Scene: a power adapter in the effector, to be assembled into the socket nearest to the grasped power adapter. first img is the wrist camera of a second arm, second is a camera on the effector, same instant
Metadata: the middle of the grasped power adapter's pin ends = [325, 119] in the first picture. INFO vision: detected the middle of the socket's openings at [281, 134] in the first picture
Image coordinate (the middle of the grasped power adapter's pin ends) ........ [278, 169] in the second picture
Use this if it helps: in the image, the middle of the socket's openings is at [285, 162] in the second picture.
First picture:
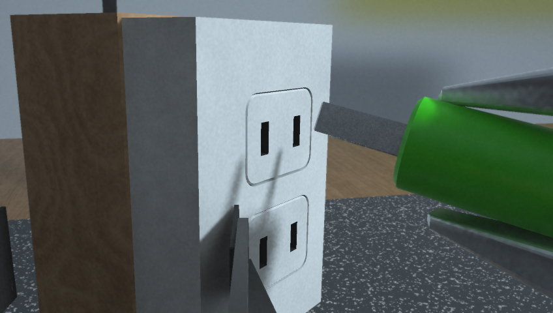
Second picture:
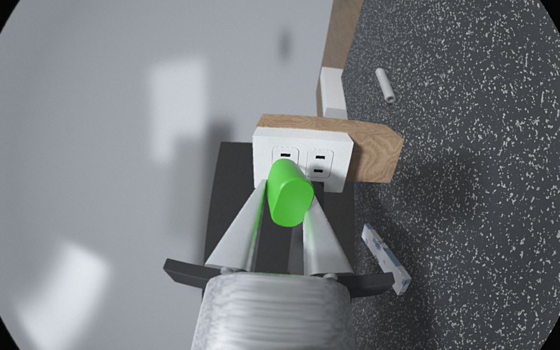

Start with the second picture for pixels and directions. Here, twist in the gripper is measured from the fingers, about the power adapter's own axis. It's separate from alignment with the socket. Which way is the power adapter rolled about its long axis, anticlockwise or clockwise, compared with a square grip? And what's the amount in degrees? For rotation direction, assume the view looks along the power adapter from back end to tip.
clockwise, 16°

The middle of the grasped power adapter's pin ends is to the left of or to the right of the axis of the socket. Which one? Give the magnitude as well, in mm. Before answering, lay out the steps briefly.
Tip at [278, 169], socket at [285, 162]
Gap along the axis ≈ 12.2 mm
Pushed straight in, it lands at [279, 161]
Its miss has a component of 6.1 px to the left
Scale that way ≈ 1.24 px/mm
Offset = 6.1 / 1.24 = 4.9 mm
Answer: left, 4.9 mm

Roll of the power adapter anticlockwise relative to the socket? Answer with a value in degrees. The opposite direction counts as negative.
-17

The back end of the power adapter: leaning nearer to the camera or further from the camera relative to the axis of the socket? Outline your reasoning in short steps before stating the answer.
Tip at [278, 169]
50 mm back along its center line: [290, 199]
If it were straight, that would be at [272, 215]
The difference has a component of 15.5 px nearer to the camera
At about 1.41 px/mm, that's 15.5 / 1.41 = 11.0 mm
Its back end leans asin(11.0 / 50) = 13° that way, so its tip points further from the camera
Answer: nearer

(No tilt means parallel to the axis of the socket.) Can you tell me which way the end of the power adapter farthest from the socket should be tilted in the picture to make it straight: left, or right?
Left
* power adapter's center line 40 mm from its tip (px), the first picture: [517, 174]
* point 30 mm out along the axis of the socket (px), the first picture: [400, 153]
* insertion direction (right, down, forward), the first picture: [-0.80, -0.15, 0.58]
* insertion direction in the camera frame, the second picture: [0.05, -0.53, 0.85]
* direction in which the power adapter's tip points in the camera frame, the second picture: [-0.14, -0.33, 0.93]
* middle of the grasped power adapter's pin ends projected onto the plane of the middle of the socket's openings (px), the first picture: [281, 114]

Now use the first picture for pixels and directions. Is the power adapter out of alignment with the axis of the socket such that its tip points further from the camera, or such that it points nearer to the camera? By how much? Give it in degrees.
nearer, 14°

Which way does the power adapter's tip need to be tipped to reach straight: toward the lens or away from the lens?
Away from the lens, by 14°.
